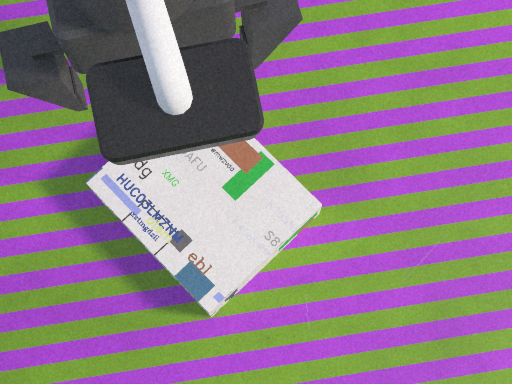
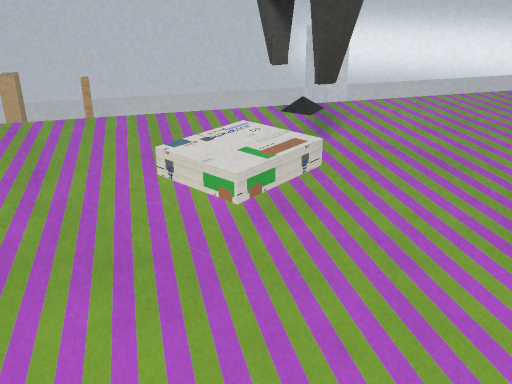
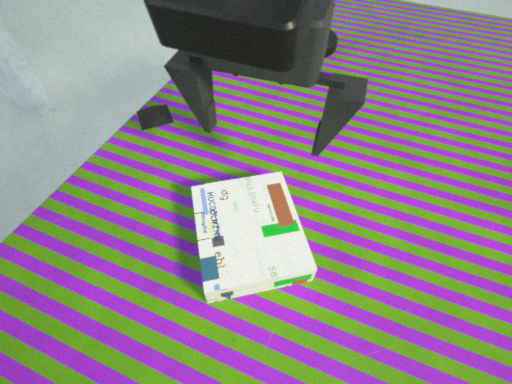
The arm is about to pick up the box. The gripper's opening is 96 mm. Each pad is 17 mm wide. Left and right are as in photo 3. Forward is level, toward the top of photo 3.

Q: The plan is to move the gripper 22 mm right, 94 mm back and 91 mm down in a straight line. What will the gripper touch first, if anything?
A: The box
